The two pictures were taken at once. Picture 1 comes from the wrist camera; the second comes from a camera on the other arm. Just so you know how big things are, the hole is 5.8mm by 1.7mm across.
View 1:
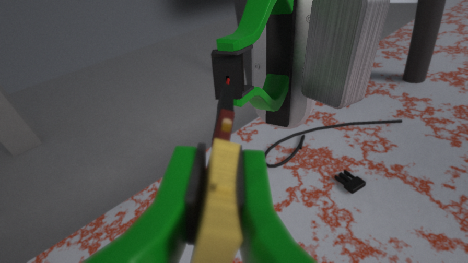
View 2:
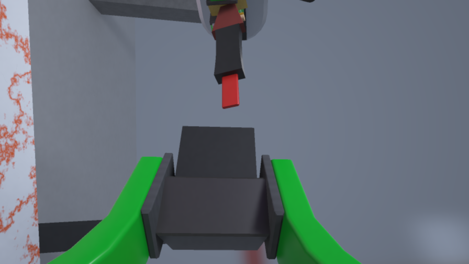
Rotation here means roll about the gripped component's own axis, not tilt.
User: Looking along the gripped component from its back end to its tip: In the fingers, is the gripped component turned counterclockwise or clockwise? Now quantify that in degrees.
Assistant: 12 degrees clockwise

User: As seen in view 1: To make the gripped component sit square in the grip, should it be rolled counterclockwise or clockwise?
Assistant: counterclockwise

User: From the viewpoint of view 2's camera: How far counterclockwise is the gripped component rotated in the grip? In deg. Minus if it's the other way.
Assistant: 12
